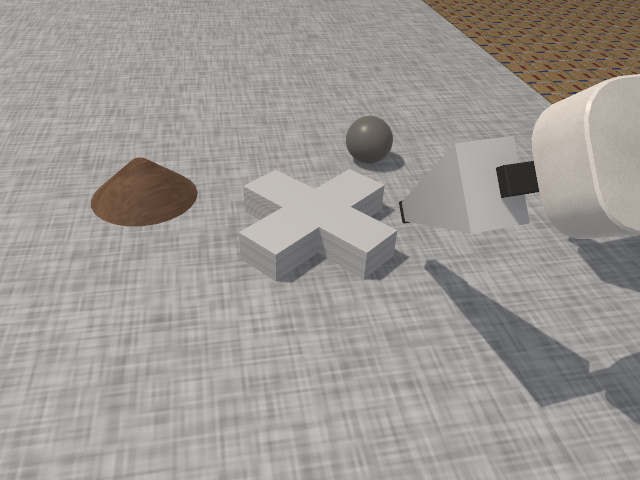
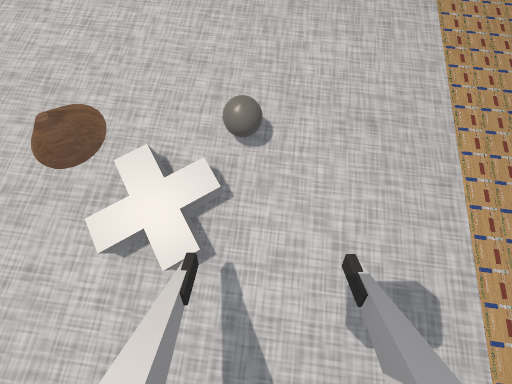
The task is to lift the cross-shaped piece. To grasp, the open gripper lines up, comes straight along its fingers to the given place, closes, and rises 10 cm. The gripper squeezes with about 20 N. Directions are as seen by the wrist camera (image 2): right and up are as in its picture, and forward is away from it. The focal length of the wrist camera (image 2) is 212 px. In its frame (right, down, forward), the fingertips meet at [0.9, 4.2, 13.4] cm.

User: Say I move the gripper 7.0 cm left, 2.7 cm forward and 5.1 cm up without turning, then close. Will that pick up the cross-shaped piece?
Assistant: No.
